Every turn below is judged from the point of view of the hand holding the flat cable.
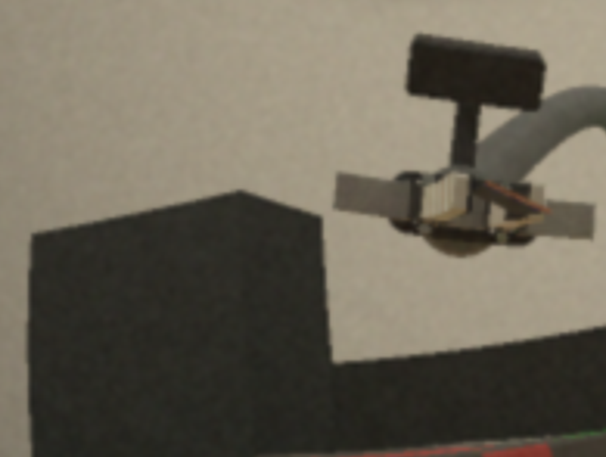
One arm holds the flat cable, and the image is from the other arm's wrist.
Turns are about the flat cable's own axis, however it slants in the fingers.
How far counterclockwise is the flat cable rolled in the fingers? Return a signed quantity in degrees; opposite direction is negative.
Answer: +19
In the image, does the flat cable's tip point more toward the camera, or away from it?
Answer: Toward
